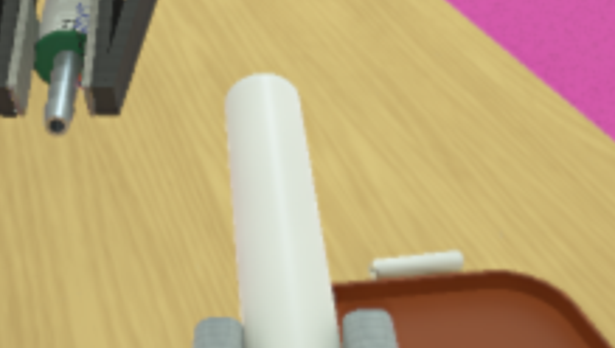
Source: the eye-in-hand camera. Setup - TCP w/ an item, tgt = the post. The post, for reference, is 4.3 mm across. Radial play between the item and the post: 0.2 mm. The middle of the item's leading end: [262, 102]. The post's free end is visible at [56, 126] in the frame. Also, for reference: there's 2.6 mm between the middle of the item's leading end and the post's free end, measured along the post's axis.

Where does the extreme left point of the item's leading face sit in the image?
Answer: [224, 101]
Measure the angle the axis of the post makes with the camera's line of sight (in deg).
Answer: 33
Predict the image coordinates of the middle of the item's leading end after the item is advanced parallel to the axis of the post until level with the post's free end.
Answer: [260, 92]
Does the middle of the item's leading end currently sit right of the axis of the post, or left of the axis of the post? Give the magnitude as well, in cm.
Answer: 2.8 cm right
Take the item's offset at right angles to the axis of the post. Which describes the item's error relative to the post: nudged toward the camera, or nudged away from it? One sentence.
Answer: It's nudged toward the camera.
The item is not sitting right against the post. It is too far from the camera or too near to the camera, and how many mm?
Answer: Too near to the camera, by 6 mm.
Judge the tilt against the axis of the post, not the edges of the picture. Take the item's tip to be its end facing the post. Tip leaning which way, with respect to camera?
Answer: Toward the camera.
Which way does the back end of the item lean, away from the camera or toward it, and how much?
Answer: Away from the camera, 7 degrees.
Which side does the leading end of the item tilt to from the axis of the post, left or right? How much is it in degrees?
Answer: 1° left
